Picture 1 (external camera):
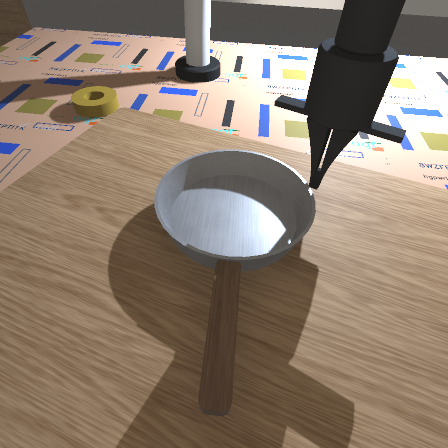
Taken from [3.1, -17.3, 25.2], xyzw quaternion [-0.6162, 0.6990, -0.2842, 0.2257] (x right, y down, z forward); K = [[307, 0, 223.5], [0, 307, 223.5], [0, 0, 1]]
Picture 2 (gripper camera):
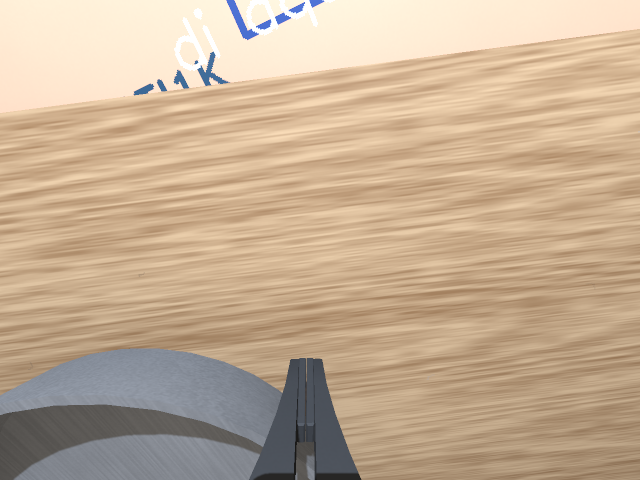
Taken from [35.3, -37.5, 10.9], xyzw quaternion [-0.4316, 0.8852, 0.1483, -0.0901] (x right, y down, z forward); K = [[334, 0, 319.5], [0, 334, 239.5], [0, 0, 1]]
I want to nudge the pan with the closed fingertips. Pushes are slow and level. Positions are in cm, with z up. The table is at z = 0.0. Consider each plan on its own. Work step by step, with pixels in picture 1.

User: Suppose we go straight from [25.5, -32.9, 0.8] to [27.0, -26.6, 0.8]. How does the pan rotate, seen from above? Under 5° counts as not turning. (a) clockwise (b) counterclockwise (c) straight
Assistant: Center of mass: [233, 215]
Path: [325, 214] to [267, 209]
Looking along the push, its line passes 1.8 cm right of the center of mass.
Pushing on the right turns it counterclockwise.
Answer: b

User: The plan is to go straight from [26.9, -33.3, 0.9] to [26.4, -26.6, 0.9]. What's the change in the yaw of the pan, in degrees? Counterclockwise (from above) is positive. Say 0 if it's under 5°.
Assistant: Center of mass: [233, 215]
Path: [324, 204] to [269, 211]
Looking along the push, its line passes 0.1 cm right of the center of mass.
That leaves almost no lever to turn it.
Answer: 0
